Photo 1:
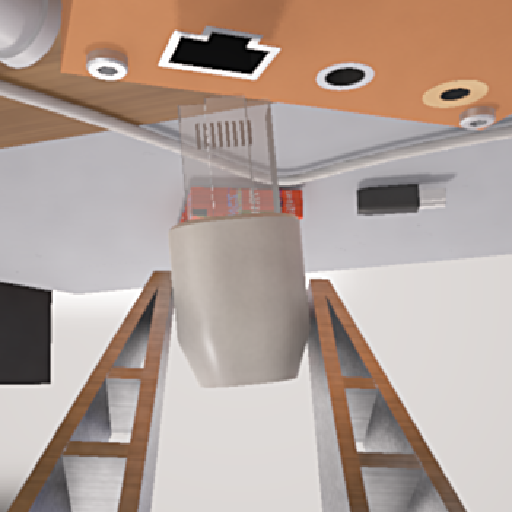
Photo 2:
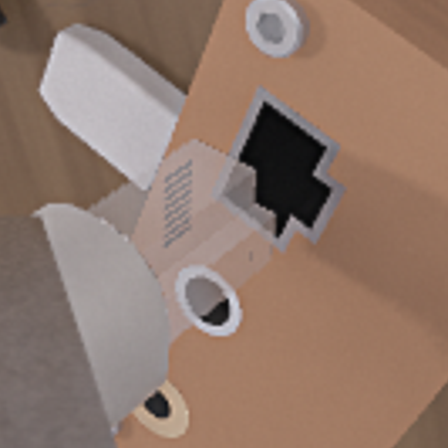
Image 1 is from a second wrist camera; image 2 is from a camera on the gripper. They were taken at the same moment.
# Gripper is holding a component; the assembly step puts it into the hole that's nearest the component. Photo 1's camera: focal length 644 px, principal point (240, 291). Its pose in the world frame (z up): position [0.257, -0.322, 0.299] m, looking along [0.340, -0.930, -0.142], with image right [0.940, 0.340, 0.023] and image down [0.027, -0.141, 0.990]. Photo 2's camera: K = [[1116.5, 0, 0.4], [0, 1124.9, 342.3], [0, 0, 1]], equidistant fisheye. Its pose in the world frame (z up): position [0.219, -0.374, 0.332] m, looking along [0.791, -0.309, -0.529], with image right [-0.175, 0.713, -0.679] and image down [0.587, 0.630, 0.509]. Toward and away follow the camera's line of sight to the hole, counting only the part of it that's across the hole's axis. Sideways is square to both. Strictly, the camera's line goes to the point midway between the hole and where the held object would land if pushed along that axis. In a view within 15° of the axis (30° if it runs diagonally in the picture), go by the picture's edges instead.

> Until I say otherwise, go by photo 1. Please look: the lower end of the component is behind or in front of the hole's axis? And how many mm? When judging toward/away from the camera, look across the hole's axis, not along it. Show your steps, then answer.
Photo 1: leading end at (223, 109), hole at (218, 56)
Photo 2: leading end at (224, 208), hole at (272, 171)
Let g be the gap along the axis, d the offset away from photo 1's camera, and s the offset to the right in photo 1
s ≈ 0.5 mm
In photo 1 it looks 6.5 mm out along the axis: 0.88 g + 0.47 d = 6.5
In photo 2 it looks -0.1 mm across the axis (down is positive): -0.79 d + 0.62 s = -0.1
Solving: g = 7.1 mm, d = 0.5 mm
Final answer: 0.5 mm behind
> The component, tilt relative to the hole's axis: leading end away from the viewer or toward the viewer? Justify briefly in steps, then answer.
If it were straight, the component would be seen about 66° from end-on
It's seen about 71° from end-on
Its back end leans 71 - 66 = 5° away from the viewer, so its leading end points toward the viewer
Final answer: toward
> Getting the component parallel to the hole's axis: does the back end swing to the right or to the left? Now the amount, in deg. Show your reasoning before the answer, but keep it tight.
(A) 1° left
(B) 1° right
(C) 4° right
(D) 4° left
Leading end at (223, 109)
30 mm back along its center line: (244, 340)
If it were straight, that would be at (227, 341)
The difference has a component of 16.9 px to the right
At about 7.99 px/mm, that's 16.9 / 7.99 = 2.1 mm
Its back end leans asin(2.1 / 30) = 4° that way, so its leading end points to the left
Final answer: D
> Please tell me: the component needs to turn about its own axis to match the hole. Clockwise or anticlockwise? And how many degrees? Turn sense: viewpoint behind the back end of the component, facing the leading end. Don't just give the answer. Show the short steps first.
Across its leading end, its midline runs from (178, 113) to (267, 106)
Matched to the hole, that would run from (179, 108) to (264, 111)
So it's rolled about 17° anticlockwise
Final answer: 17° clockwise
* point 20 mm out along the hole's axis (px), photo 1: (221, 205)
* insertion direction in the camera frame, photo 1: [-0.02, -0.99, 0.14]
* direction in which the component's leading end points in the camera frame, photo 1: [-0.09, -0.99, 0.05]
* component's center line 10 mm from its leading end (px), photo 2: (146, 266)
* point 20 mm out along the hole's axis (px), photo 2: (137, 278)
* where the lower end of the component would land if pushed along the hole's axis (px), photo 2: (267, 174)
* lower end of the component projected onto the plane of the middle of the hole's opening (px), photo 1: (222, 58)
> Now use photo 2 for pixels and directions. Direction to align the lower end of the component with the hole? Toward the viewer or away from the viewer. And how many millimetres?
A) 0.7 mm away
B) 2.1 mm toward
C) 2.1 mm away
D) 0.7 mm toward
D
